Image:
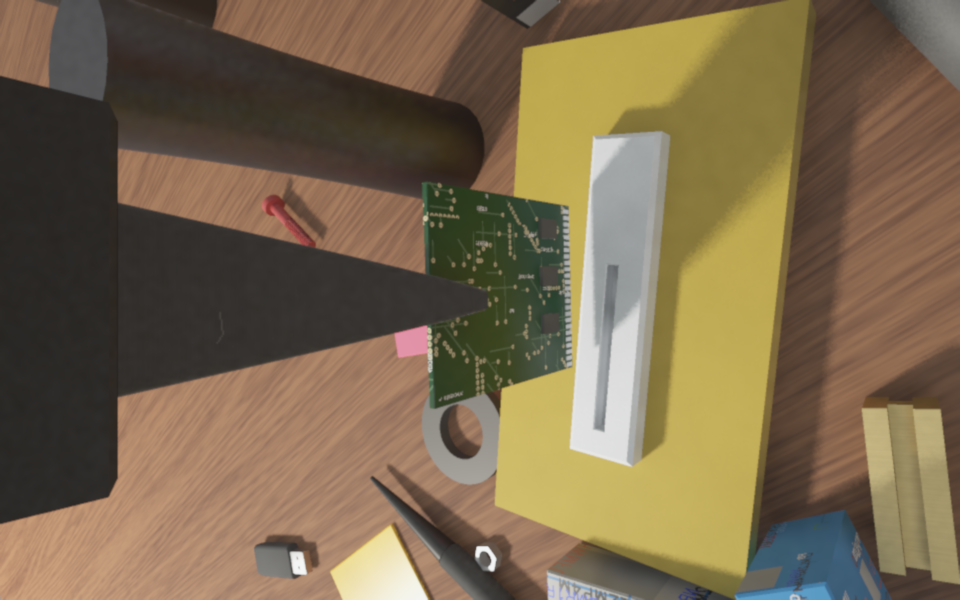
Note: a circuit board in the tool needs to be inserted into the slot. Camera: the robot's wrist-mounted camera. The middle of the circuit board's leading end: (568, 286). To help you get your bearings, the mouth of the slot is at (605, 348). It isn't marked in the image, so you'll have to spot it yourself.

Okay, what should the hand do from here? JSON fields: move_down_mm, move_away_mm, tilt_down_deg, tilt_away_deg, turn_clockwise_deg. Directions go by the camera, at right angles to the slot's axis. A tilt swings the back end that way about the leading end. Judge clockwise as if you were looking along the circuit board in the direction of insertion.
{"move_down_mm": 21.3, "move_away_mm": -6.0, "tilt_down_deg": 0, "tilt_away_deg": 0, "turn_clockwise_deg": 6}
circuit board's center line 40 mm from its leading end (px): (496, 291)
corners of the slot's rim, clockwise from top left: (606, 264), (617, 265), (604, 431), (593, 428)
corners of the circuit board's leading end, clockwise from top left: (564, 208), (569, 207), (572, 365), (568, 364)
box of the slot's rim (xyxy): [593, 264, 617, 431]
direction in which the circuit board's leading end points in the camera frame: [0.60, -0.05, 0.80]
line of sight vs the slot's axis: 26°
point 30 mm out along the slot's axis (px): (559, 361)
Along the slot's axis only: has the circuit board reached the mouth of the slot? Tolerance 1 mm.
no
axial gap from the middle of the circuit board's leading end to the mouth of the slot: 5.9 mm
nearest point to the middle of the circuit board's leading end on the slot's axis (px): (597, 351)
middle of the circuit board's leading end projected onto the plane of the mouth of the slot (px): (577, 286)
